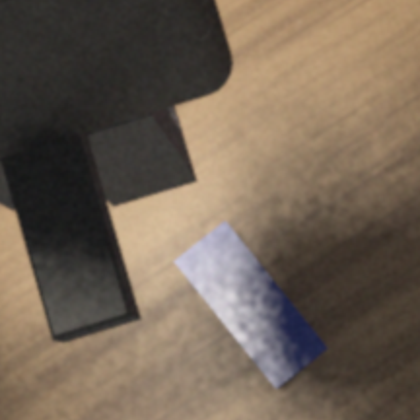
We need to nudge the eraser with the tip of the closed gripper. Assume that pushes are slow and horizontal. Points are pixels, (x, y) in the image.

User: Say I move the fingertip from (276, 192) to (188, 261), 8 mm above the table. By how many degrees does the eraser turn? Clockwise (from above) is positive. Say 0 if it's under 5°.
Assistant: -45
